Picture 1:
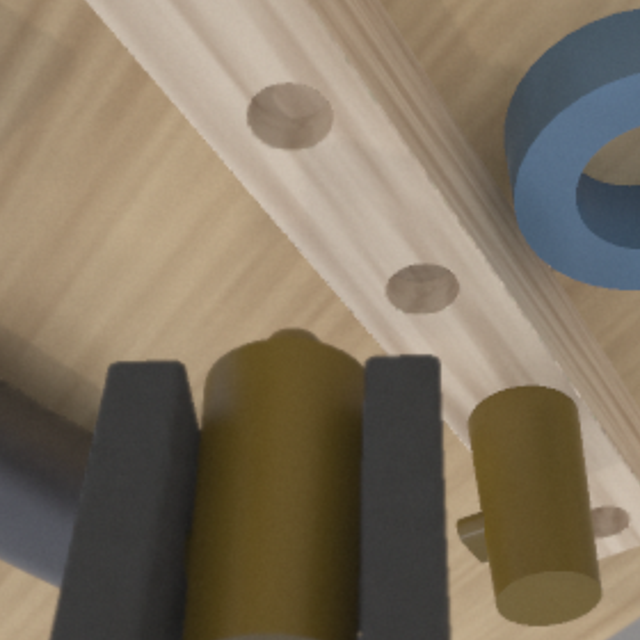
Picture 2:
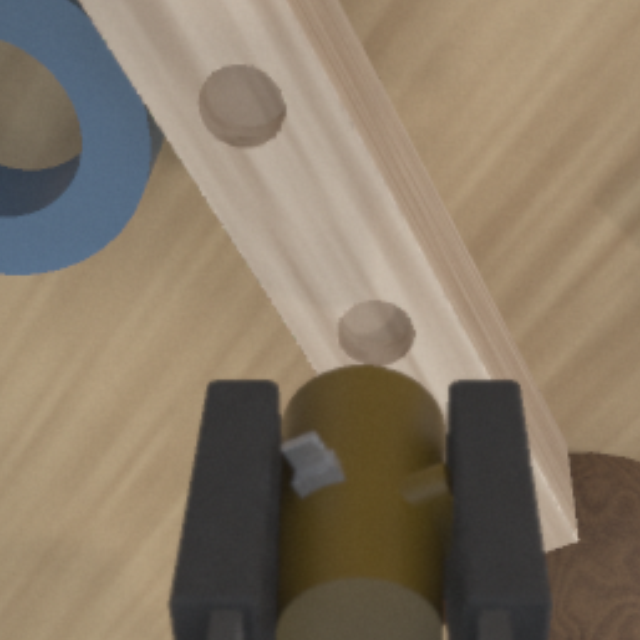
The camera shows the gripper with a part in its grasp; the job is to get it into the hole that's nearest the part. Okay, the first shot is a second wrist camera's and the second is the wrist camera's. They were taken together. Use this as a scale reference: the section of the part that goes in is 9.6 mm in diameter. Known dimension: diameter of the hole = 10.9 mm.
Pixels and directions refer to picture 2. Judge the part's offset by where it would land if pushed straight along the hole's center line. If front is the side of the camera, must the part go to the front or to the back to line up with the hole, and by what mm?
To the back, 9.8 mm.
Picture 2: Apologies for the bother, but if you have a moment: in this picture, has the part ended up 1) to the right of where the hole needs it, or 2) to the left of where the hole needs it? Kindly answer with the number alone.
2
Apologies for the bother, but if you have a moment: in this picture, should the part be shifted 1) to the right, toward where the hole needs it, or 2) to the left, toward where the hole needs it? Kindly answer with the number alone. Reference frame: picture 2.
1
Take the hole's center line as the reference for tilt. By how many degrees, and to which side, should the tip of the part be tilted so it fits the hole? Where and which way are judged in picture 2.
2° to the right
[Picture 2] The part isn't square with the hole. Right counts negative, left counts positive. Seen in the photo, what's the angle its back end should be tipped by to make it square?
2°
